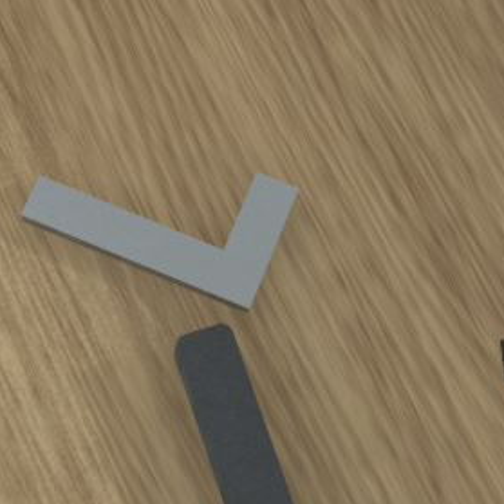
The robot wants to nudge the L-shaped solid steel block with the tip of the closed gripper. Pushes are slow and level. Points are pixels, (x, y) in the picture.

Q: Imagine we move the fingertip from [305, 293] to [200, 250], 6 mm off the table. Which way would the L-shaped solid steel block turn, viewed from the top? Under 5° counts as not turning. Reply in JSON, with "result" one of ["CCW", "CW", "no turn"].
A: {"result": "no turn"}
